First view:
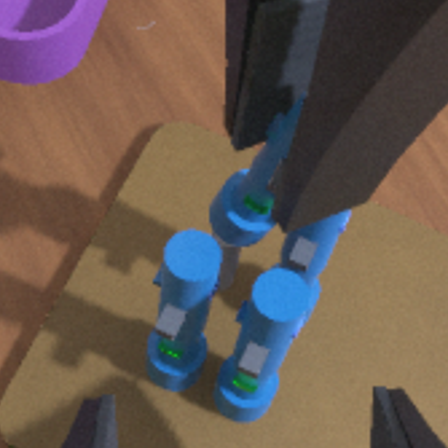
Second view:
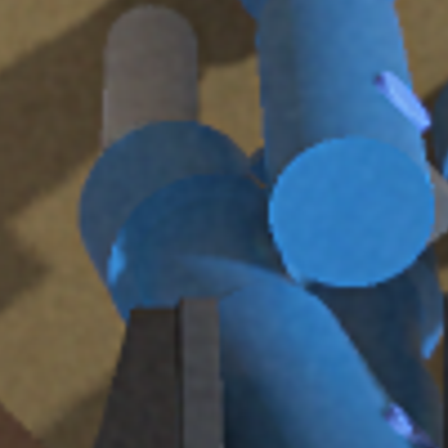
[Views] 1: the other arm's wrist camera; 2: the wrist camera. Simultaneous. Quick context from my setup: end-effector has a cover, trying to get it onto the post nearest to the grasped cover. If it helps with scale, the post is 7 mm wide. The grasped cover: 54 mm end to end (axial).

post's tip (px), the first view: (228, 232)
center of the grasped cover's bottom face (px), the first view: (238, 217)
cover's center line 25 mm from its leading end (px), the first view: (275, 174)
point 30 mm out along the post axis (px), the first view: (246, 155)
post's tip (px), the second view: (150, 164)
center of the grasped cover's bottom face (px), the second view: (169, 207)
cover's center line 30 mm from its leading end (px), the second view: (282, 389)
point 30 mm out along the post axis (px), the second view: (146, 366)
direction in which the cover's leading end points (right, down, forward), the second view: [-0.20, -0.31, 0.93]
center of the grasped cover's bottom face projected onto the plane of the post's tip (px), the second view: (169, 156)
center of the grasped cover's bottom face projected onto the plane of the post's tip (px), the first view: (234, 236)

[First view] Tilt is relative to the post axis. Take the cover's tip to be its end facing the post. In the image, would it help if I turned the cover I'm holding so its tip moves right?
Yes

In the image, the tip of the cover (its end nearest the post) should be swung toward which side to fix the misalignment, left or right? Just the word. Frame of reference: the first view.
right

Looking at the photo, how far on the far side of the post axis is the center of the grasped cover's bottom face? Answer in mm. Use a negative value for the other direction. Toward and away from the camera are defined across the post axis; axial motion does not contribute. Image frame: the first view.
-0.7

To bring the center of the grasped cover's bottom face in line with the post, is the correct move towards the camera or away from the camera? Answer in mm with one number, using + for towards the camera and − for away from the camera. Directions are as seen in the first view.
-0.7

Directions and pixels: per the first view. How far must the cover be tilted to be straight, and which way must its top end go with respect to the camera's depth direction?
8 degrees, top end away from the camera

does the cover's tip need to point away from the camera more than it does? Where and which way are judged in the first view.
no

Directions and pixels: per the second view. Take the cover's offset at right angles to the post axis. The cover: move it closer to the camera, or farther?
Farther

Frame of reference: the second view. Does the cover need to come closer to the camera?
No.
